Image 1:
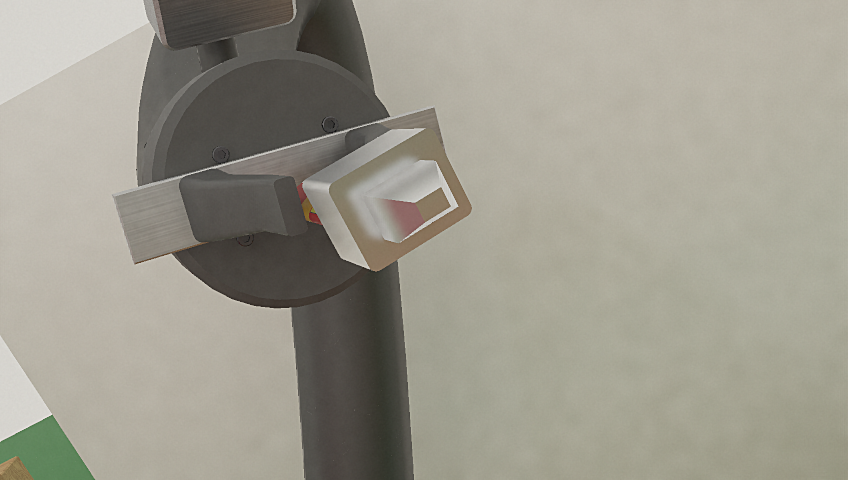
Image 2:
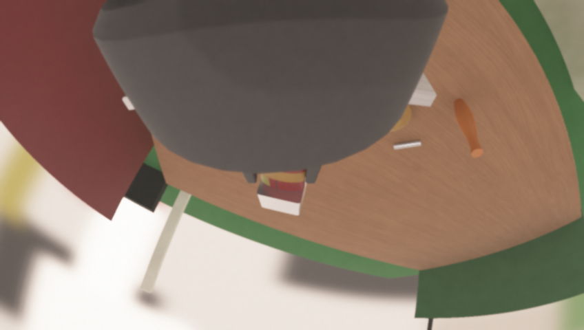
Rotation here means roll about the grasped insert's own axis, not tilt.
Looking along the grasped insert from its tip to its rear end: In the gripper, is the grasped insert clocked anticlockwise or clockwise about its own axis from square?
anticlockwise
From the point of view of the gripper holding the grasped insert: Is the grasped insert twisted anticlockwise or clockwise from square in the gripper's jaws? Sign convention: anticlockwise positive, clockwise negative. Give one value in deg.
-14
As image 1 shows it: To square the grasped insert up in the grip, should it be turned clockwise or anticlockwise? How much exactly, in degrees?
14 degrees clockwise
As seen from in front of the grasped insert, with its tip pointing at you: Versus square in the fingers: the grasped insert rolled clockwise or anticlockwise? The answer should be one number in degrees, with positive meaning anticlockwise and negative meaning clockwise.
14
